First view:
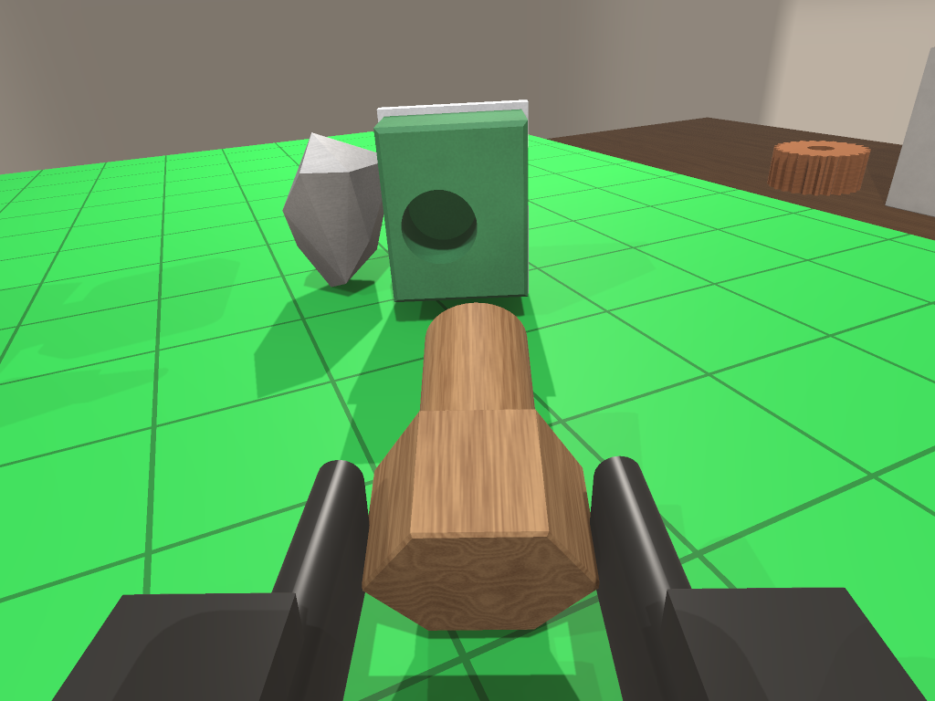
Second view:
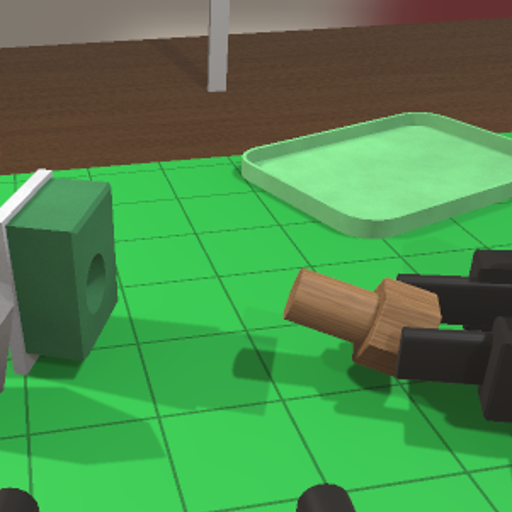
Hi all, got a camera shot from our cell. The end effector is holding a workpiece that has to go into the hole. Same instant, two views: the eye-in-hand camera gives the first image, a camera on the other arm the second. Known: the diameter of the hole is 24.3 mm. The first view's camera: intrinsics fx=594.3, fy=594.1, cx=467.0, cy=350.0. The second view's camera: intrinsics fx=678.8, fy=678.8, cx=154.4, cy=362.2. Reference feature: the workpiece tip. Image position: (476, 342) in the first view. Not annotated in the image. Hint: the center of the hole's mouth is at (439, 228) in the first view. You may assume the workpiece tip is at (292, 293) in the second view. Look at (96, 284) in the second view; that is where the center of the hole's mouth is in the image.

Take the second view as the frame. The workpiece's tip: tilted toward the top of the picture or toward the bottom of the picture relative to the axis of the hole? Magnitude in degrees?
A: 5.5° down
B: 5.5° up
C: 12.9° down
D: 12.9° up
D
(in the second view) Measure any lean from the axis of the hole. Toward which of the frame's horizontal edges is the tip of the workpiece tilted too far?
Toward the top edge
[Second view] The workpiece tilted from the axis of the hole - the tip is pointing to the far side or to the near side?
Near side
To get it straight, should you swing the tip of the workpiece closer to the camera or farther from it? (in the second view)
farther
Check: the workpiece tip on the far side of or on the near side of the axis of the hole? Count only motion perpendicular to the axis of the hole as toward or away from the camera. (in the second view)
Far side
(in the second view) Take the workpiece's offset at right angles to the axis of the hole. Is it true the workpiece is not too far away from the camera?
No
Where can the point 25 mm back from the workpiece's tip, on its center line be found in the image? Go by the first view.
(477, 438)
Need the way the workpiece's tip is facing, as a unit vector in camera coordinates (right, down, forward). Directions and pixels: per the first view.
[0.00, -0.69, 0.72]
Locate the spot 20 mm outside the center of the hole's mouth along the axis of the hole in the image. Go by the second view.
(144, 289)
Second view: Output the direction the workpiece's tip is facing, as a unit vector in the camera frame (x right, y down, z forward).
[-0.94, -0.33, 0.04]
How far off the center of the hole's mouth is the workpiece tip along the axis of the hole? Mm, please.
76.7 mm
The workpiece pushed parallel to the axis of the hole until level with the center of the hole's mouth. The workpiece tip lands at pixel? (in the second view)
(104, 273)
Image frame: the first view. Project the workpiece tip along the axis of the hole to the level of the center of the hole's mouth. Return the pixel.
(474, 229)
